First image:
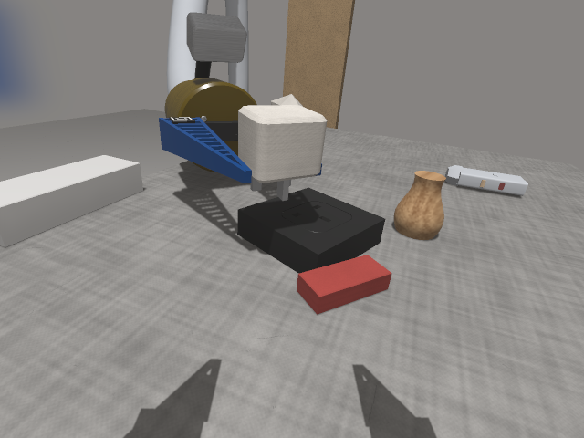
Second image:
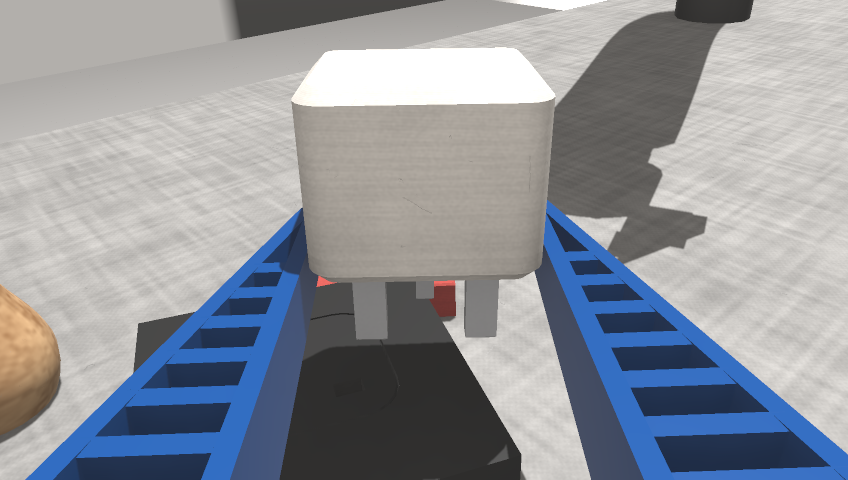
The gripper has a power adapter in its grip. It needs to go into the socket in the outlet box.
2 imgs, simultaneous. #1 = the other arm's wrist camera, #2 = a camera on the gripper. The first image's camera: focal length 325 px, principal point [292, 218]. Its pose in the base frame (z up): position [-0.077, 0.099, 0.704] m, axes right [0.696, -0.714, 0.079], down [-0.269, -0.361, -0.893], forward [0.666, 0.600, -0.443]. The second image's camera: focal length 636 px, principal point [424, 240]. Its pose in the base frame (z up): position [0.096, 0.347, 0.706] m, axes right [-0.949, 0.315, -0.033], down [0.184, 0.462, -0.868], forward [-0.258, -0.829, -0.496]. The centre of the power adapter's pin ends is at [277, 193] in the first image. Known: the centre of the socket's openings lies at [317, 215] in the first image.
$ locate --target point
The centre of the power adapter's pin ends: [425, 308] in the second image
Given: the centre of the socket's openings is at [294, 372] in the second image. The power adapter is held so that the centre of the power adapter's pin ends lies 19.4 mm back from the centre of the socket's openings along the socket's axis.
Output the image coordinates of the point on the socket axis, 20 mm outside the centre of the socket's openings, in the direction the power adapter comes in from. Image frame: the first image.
[320, 189]
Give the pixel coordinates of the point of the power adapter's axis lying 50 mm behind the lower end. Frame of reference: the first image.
[282, 115]
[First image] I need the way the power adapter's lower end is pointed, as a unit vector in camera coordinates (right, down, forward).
[-0.08, 0.87, 0.49]
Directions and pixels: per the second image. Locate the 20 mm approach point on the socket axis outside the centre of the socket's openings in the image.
[282, 303]
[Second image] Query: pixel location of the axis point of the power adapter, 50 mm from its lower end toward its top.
[422, 78]
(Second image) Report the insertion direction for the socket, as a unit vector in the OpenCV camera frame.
[0.03, 0.87, 0.50]
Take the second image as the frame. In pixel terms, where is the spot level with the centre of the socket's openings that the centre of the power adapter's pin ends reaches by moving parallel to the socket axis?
[428, 376]
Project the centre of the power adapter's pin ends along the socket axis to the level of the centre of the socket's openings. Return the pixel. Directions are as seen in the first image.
[275, 220]
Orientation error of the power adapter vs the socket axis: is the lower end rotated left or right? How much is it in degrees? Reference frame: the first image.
0°
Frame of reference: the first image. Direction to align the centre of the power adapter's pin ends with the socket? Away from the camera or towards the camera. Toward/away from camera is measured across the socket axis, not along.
away
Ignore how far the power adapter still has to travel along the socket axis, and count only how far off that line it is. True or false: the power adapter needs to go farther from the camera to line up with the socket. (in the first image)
True
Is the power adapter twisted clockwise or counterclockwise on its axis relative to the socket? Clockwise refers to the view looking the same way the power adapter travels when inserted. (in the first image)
clockwise
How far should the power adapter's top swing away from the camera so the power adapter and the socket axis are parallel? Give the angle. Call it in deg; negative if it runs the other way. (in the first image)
+3
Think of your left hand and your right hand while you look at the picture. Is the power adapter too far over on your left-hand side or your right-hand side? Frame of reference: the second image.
It's too far over on the right-hand side.
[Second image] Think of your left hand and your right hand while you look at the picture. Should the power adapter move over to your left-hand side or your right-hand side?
It should move over to the left-hand side.
